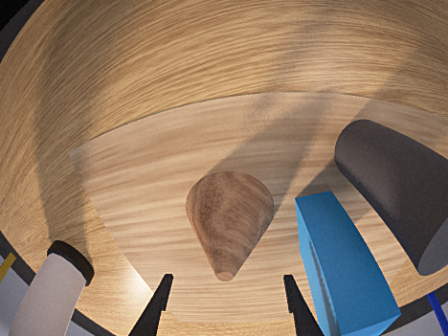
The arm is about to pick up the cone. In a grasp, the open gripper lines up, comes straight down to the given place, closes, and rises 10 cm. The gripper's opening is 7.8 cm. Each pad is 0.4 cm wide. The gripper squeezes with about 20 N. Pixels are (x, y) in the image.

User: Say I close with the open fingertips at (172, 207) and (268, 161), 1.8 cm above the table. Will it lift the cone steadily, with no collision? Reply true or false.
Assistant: false
